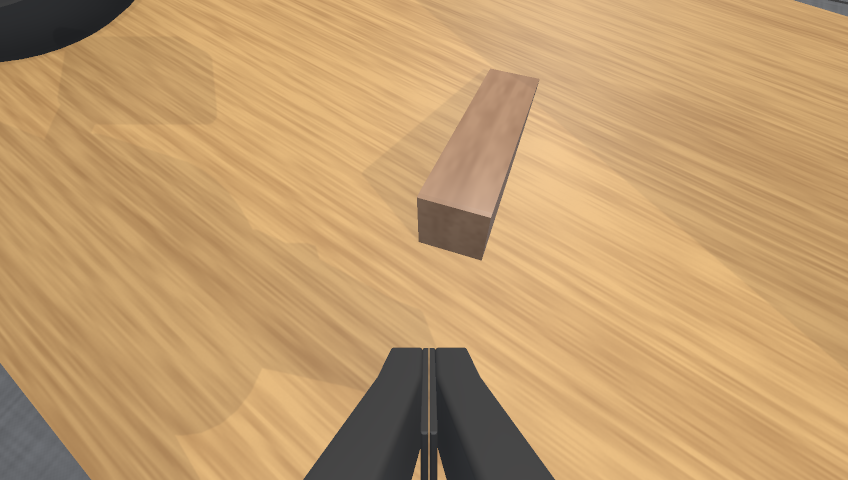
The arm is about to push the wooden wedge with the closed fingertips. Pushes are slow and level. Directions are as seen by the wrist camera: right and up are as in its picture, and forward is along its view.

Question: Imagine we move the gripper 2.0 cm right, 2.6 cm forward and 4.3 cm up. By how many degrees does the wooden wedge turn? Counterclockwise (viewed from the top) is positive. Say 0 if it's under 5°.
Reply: 0
